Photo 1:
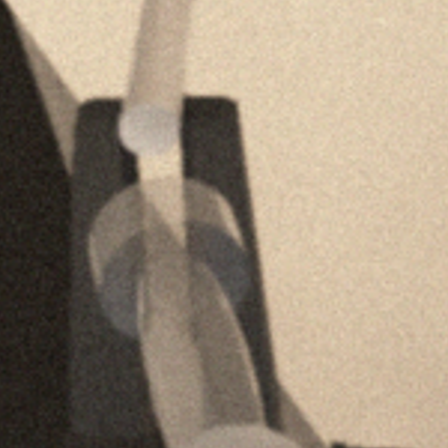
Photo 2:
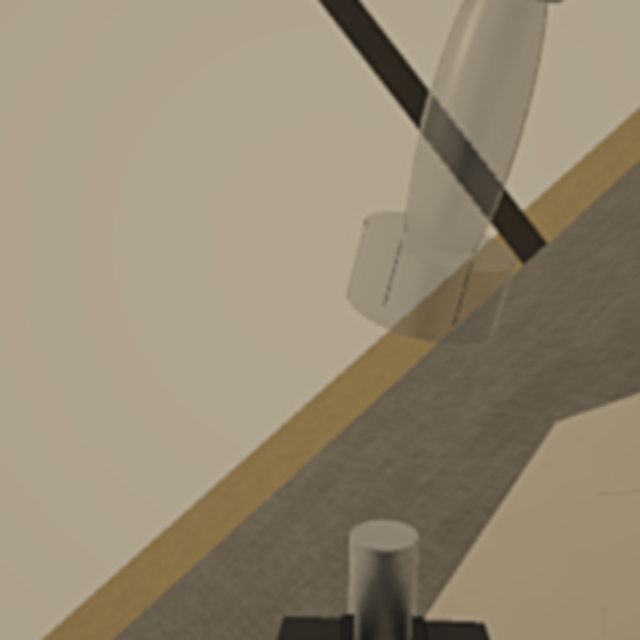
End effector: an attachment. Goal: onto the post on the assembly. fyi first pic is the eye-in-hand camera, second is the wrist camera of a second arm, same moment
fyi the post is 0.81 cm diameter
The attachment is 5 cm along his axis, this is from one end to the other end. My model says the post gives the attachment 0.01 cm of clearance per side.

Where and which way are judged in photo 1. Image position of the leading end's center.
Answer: [161, 236]

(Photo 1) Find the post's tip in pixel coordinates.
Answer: [149, 129]

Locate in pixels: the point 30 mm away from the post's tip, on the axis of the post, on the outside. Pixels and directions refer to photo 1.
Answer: [132, 247]

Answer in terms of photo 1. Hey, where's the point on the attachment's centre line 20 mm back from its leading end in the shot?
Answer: [193, 349]

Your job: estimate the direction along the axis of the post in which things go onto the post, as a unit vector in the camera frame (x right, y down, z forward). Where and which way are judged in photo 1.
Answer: [0.01, -0.39, 0.92]

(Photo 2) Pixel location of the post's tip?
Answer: [384, 535]

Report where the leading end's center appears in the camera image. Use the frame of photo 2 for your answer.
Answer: [419, 312]

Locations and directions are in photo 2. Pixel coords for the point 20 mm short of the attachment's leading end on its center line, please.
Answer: [466, 145]

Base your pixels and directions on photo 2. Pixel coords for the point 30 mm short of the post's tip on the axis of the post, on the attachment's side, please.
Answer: [391, 288]

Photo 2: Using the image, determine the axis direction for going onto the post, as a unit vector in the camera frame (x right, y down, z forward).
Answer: [-0.02, 0.98, 0.20]

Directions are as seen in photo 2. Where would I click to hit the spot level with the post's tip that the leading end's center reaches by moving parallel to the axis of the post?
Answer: [412, 536]

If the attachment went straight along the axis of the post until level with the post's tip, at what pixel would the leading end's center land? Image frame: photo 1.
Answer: [173, 130]

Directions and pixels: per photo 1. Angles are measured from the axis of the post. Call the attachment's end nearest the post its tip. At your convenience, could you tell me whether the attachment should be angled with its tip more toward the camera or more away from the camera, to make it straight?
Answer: Away

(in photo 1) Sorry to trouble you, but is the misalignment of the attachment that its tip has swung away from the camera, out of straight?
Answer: No

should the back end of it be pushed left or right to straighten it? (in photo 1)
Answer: left

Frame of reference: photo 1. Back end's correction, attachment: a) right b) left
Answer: b
